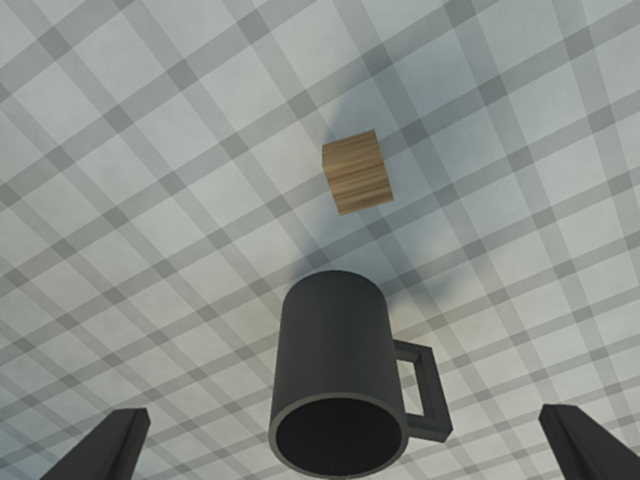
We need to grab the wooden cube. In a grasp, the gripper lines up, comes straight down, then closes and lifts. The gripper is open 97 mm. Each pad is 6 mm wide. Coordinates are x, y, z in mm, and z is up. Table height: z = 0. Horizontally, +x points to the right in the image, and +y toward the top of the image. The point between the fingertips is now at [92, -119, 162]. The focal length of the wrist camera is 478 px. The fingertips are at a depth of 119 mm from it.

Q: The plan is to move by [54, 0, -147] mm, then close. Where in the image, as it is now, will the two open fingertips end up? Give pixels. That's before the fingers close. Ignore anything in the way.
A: [343, 171] and [534, 168]

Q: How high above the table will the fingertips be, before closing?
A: 15 mm

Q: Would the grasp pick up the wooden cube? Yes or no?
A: No
